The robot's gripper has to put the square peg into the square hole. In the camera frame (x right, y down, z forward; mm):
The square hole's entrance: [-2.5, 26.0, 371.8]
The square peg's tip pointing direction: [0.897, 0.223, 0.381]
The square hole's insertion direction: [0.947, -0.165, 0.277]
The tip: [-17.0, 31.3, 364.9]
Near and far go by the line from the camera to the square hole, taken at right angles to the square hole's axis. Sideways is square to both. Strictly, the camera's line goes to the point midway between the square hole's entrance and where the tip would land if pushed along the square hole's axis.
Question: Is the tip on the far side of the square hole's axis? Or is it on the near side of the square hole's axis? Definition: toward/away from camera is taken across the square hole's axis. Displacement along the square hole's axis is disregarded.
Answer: Near side

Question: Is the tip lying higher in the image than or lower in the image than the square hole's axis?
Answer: Lower

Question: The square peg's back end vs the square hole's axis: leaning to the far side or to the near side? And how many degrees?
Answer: 9.8° to the near side

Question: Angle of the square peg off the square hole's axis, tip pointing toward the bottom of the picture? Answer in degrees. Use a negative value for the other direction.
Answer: 21.3
